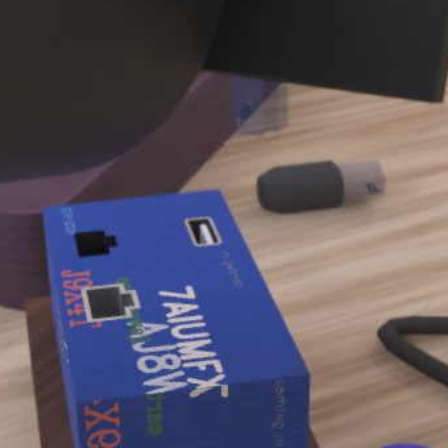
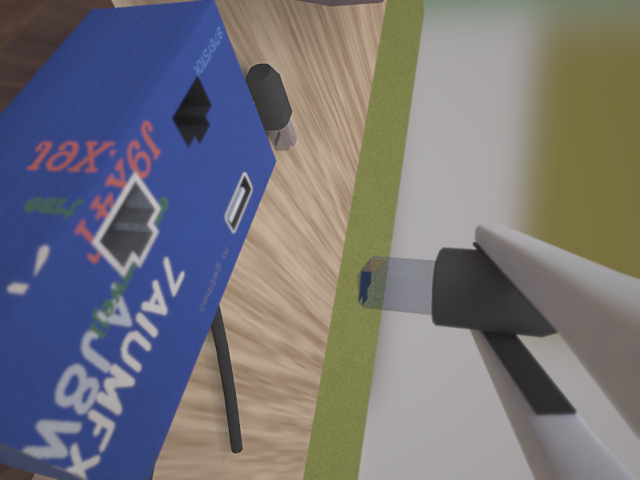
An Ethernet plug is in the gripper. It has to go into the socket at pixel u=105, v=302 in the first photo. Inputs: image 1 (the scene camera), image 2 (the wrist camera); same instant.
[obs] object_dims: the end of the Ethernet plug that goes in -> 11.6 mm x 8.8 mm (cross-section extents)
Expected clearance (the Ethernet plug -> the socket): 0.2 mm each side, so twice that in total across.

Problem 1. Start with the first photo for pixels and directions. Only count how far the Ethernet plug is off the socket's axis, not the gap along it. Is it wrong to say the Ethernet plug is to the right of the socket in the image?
No
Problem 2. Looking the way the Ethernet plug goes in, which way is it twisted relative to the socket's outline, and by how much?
Clockwise, 37°
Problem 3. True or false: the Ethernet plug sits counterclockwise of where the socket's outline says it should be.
False.
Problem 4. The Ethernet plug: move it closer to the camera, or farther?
Closer
